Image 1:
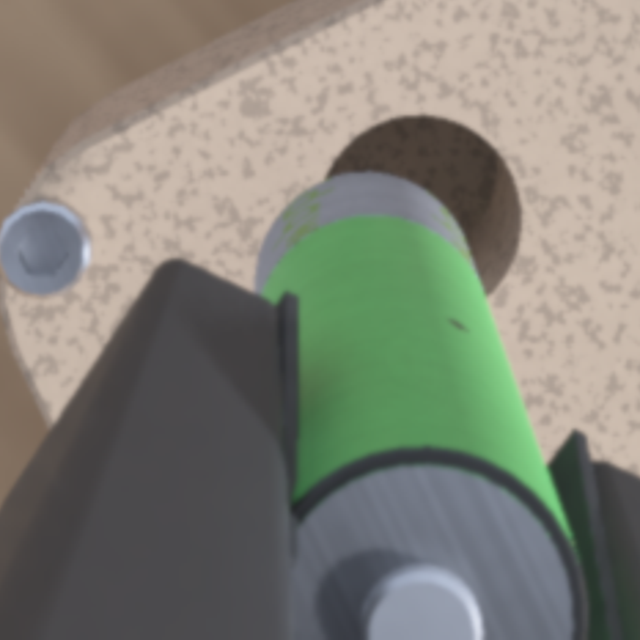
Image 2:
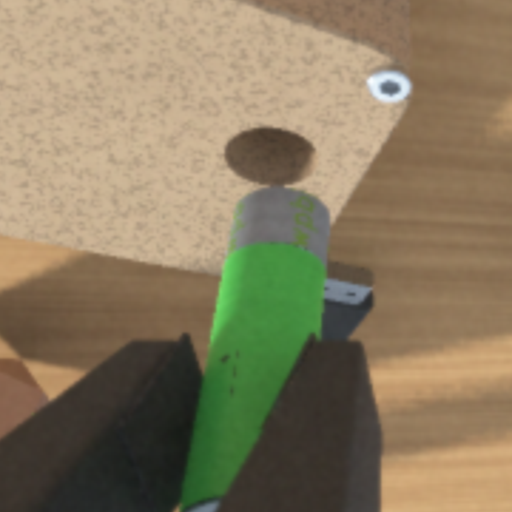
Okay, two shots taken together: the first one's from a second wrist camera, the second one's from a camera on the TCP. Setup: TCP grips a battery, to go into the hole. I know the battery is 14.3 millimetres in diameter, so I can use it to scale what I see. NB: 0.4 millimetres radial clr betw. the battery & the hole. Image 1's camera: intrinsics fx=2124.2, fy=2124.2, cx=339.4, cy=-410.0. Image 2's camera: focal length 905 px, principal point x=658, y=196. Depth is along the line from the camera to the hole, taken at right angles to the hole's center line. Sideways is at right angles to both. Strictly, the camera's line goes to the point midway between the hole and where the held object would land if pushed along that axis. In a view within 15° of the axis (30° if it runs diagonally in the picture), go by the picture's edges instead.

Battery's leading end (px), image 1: x=363, y=281
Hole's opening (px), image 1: x=419, y=219
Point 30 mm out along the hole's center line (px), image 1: x=449, y=330
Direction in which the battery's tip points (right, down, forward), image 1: [-0.04, 0.04, 1.00]
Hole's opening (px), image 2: x=272, y=157
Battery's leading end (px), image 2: x=283, y=214
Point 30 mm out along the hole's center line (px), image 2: x=257, y=303
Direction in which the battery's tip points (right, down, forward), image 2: [-0.16, -0.75, 0.64]
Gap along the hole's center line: 15.5 mm
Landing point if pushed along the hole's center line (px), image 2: x=289, y=144
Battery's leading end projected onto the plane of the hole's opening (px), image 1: x=356, y=228
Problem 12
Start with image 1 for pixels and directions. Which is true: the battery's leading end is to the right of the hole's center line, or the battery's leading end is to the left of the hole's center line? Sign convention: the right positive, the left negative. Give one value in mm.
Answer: -4.5
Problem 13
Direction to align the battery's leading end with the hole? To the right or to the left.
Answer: Right
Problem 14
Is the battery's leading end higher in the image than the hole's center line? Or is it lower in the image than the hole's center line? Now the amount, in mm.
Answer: 0.6 mm lower
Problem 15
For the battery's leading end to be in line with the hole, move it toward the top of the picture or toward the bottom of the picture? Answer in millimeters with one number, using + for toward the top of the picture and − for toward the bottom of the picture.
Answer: 0.6
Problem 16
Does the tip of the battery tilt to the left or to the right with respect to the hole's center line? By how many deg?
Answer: 1 degree left
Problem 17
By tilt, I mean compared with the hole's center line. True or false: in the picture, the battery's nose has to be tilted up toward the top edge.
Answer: False
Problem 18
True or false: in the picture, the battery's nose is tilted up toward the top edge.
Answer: True
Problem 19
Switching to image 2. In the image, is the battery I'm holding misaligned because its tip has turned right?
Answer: Yes
